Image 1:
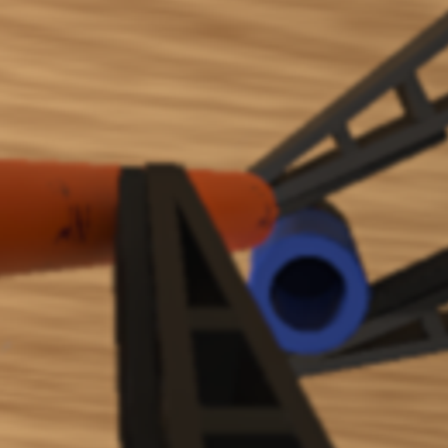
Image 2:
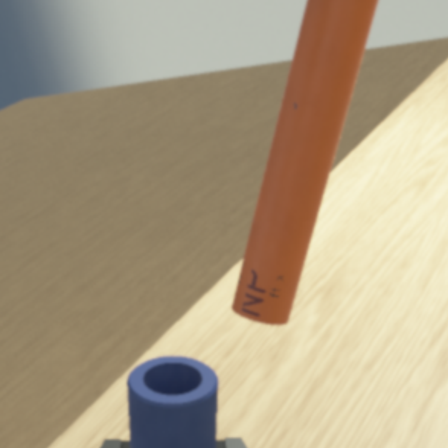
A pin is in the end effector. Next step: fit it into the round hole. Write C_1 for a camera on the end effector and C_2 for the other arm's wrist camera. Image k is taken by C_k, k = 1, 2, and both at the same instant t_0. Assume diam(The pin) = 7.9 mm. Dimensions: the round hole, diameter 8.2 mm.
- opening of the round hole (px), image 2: [172, 378]
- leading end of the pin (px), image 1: [237, 211]
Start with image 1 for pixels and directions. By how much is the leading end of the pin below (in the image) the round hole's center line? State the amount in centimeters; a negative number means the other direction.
-0.96
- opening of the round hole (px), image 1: [308, 293]
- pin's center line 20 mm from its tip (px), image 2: [299, 162]
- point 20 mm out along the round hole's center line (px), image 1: [312, 331]
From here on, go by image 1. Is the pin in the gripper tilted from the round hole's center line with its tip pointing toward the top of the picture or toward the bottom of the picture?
down
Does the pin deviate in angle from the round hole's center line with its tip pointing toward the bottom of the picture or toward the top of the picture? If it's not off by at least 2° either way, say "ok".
down
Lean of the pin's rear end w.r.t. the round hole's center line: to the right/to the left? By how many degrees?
15° left
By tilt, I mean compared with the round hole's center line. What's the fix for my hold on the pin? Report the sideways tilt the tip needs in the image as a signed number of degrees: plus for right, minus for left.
-15°
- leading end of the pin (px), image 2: [259, 314]
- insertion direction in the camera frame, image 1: [0.09, -0.06, 0.99]
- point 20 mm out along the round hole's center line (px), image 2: [171, 242]
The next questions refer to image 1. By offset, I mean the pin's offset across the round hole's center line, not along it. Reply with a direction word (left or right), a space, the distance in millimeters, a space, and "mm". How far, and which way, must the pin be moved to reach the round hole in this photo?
right 7.2 mm
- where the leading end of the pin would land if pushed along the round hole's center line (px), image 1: [239, 201]
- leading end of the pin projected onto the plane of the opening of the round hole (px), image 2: [256, 368]
